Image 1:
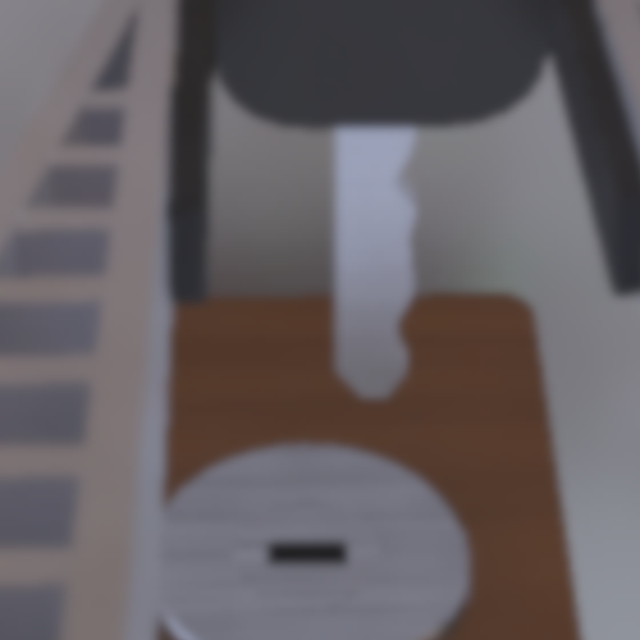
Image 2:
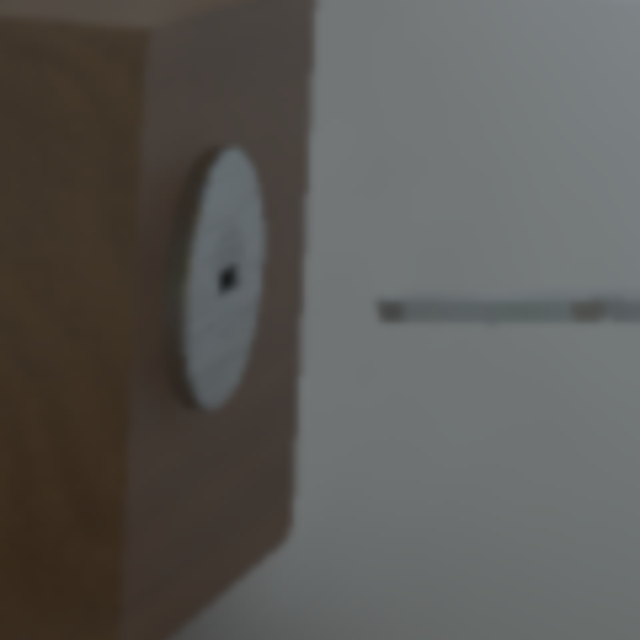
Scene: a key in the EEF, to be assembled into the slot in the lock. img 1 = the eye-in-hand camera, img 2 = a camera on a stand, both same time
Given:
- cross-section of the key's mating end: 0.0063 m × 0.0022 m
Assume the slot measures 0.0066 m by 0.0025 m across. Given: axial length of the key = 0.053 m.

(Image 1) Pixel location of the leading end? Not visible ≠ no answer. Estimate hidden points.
[374, 387]

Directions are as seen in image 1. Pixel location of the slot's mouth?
[306, 553]

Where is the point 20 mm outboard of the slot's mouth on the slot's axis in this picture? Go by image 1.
[305, 370]

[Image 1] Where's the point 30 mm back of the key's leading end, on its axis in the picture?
[379, 105]

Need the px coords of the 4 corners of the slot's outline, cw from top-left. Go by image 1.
[266, 543], [346, 541], [347, 564], [267, 565]

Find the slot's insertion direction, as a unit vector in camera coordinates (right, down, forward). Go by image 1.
[0.01, 0.85, 0.53]

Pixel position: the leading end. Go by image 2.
[379, 308]

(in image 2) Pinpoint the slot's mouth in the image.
[227, 279]

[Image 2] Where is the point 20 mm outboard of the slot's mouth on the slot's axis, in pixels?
[412, 300]

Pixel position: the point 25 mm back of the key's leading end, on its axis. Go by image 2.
[622, 307]

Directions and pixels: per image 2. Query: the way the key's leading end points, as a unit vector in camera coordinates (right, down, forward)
[-0.94, 0.07, 0.33]

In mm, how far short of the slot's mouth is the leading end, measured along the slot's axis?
18.0 mm

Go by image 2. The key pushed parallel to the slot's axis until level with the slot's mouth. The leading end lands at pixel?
[211, 289]

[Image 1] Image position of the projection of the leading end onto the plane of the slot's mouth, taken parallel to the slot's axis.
[372, 551]

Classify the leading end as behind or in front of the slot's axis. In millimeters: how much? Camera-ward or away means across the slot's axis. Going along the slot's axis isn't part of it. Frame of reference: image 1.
Behind, 0.3 mm

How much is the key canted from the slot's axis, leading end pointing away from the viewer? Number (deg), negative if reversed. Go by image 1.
6

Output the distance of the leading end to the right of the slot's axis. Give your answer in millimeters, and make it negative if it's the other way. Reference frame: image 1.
5.5

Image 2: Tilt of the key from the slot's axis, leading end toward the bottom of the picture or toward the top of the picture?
Down

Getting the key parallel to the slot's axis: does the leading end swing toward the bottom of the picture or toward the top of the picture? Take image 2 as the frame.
Up
